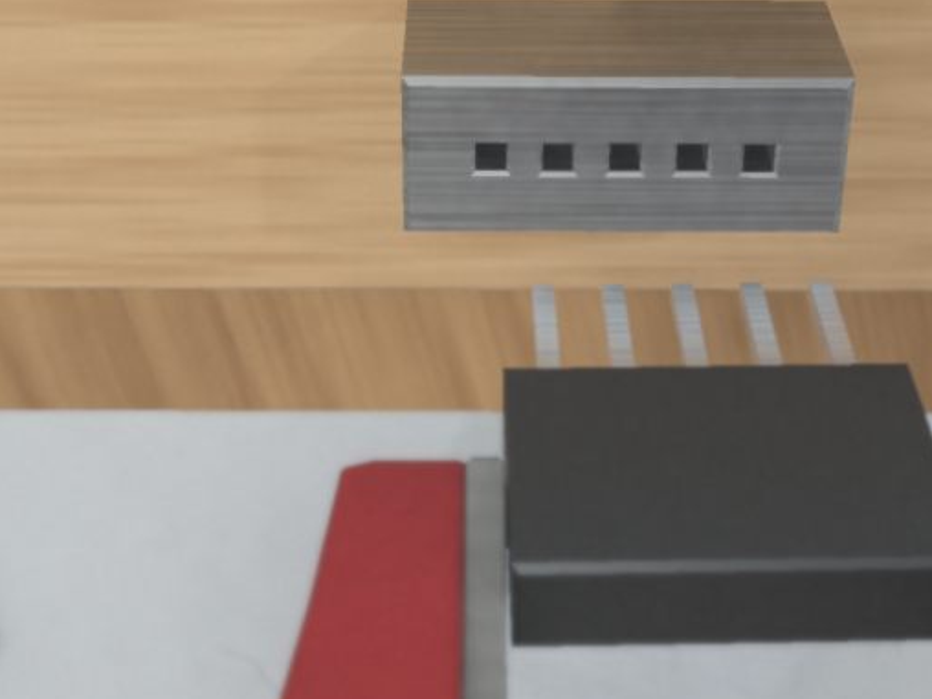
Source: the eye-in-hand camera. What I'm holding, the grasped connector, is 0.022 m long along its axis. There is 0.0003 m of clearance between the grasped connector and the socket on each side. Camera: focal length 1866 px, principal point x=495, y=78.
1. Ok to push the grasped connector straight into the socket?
No. Move the grasped connector 1.8 mm left and 4.9 mm to the near side. Then slide it straight in.
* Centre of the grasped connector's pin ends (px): x=681, y=292
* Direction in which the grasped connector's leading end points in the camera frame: [-0.02, -0.47, 0.88]
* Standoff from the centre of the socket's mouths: 5.6 mm
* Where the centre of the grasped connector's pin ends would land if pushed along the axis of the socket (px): x=671, y=233
